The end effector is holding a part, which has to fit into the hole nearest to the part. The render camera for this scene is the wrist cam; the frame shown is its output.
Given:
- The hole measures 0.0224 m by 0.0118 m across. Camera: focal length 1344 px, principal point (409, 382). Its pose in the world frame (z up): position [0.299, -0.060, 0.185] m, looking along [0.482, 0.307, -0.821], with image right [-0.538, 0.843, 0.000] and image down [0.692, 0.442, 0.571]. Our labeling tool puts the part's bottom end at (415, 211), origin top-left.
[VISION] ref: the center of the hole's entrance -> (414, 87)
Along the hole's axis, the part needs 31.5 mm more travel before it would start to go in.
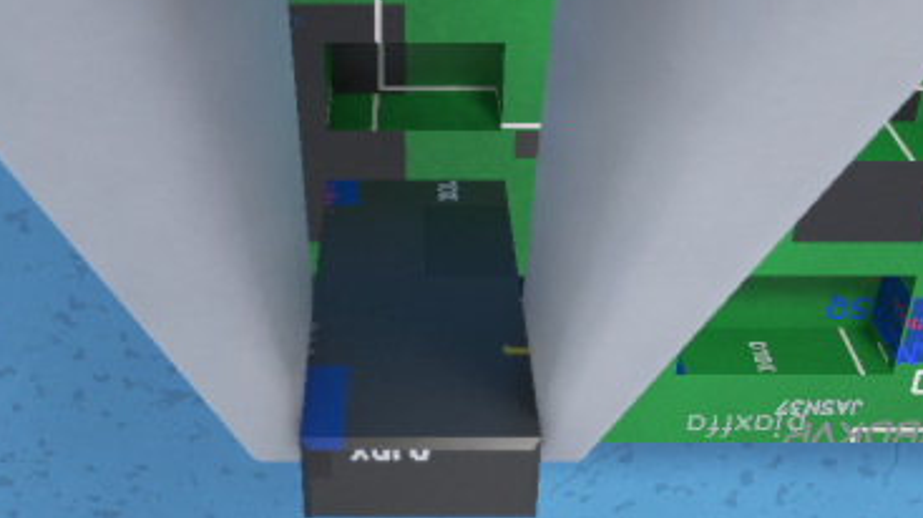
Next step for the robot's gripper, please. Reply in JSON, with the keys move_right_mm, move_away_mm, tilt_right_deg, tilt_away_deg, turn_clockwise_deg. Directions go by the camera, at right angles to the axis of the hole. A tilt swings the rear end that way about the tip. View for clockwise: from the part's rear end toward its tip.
{"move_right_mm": 0.0, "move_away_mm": -0.9, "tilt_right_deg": 0, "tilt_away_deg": 0, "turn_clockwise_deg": 0}
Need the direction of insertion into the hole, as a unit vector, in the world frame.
[0.00, 0.00, -1.00]
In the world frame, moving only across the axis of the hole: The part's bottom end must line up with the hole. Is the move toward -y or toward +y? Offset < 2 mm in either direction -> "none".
none
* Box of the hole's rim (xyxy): [323, 42, 505, 131]
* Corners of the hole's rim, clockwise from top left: (323, 42), (505, 42), (501, 131), (327, 131)
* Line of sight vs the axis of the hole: 22°
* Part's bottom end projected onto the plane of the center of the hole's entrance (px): (414, 94)
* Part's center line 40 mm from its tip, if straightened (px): (416, 438)
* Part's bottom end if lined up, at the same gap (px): (415, 203)
